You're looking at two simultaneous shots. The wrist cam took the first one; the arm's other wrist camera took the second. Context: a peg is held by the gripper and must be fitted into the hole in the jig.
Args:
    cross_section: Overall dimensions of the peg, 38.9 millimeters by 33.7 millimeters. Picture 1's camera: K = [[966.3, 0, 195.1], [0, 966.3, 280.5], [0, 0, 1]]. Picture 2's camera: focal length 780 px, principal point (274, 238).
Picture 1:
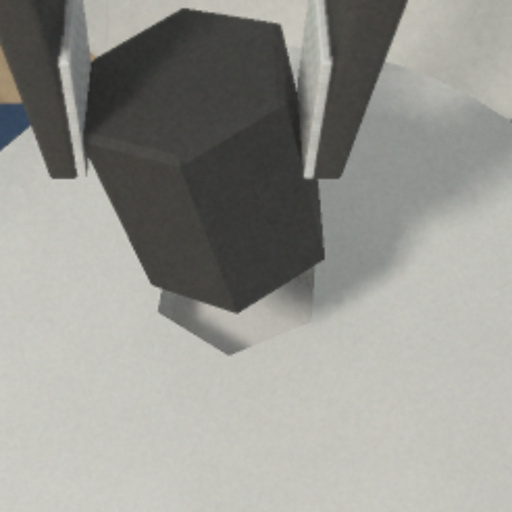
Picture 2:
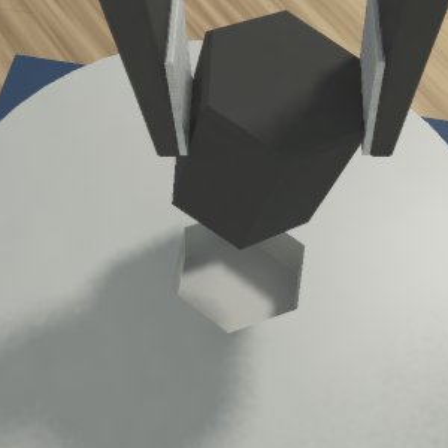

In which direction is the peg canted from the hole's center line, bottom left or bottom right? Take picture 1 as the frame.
Right
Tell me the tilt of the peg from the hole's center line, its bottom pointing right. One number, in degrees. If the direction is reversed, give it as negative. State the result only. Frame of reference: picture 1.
+9.7
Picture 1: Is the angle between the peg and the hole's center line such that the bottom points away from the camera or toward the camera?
Toward
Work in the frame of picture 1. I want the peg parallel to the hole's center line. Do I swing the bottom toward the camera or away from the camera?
Away
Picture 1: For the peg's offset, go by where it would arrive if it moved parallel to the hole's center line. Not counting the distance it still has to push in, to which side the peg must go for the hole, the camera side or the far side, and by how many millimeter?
To the far side, 9.1 mm.
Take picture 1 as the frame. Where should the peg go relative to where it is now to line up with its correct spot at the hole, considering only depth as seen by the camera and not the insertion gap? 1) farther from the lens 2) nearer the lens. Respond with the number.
1
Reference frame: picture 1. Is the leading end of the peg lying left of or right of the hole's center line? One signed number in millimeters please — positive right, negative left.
+0.6
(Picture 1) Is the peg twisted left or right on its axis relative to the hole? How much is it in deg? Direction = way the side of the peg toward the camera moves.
7.1° right
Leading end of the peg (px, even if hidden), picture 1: (237, 237)
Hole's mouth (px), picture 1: (238, 279)
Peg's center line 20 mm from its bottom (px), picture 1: (212, 167)
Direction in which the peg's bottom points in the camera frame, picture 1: [0.25, 0.59, 0.76]
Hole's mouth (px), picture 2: (239, 267)
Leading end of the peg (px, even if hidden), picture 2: (241, 180)
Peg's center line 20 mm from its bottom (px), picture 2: (261, 138)
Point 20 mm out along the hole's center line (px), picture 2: (243, 230)
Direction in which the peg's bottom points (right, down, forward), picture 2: [-0.25, 0.42, 0.87]
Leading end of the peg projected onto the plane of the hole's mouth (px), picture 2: (236, 238)
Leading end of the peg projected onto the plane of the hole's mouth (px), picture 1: (243, 313)
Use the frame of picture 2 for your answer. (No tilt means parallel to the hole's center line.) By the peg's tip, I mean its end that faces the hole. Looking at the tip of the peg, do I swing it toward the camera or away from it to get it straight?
Toward
